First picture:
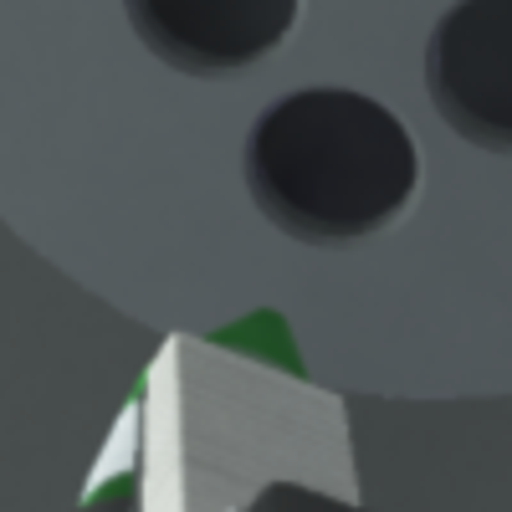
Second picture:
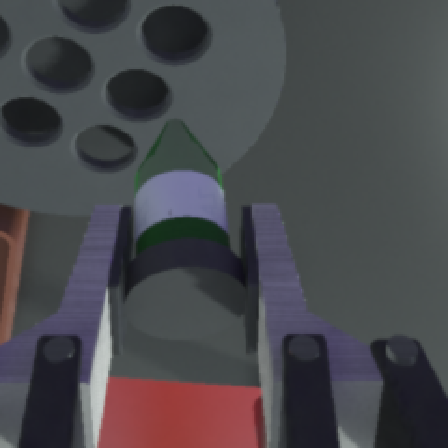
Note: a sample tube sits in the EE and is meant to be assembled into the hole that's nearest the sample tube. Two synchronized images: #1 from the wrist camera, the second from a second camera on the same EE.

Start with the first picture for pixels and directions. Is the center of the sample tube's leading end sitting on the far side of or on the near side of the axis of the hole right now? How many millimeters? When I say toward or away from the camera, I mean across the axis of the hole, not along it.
1 mm to the far side
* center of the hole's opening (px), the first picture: (333, 168)
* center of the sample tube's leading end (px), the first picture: (267, 327)
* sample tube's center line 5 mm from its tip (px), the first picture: (257, 354)
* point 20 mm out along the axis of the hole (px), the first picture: (306, 243)
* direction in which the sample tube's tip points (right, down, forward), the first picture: [0.27, -0.45, 0.85]
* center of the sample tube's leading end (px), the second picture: (174, 126)
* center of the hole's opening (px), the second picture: (174, 35)
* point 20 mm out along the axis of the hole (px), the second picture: (172, 78)
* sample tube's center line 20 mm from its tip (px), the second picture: (178, 187)
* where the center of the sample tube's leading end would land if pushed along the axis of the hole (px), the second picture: (177, 37)
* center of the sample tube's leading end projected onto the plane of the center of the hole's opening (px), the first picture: (324, 172)
